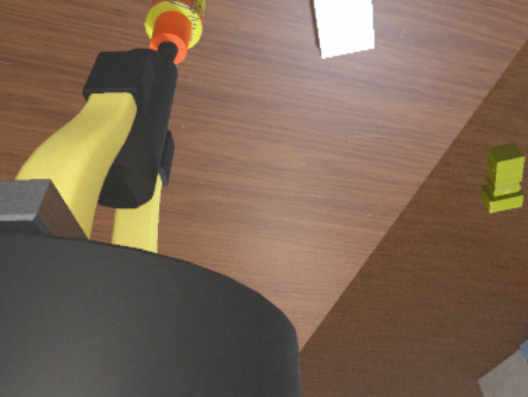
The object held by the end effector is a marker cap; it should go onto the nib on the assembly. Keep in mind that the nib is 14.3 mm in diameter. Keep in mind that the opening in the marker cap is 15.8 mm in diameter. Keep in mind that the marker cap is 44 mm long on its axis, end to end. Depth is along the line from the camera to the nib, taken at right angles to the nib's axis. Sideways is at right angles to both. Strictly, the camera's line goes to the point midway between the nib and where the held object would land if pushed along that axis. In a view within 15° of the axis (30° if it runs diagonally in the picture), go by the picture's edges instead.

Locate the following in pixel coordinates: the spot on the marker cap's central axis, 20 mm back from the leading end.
(135, 116)
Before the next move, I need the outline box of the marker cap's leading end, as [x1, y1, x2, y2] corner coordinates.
[118, 47, 177, 92]
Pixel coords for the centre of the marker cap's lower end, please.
(148, 71)
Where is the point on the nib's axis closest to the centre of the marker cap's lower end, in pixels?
(161, 77)
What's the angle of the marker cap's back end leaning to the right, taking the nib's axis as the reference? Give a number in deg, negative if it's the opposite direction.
0
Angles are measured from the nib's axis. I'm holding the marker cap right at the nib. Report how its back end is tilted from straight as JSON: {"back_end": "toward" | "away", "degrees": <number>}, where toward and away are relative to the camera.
{"back_end": "away", "degrees": 7}
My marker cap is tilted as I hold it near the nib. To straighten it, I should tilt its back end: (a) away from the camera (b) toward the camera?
b
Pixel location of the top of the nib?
(164, 66)
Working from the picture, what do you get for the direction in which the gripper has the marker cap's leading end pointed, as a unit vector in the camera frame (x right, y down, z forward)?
[-0.02, -0.69, 0.72]
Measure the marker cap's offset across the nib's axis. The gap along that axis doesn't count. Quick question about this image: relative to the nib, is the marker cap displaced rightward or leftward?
It's displaced leftward.
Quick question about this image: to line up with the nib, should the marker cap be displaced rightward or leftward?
It should be displaced rightward.
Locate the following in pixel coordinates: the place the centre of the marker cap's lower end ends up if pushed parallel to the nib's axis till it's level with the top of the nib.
(151, 59)
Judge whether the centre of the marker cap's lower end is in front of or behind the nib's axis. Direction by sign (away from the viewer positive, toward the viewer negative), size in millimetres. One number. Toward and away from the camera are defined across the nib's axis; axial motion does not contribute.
-1
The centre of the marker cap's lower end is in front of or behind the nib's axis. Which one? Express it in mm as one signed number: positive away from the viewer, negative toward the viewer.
-1
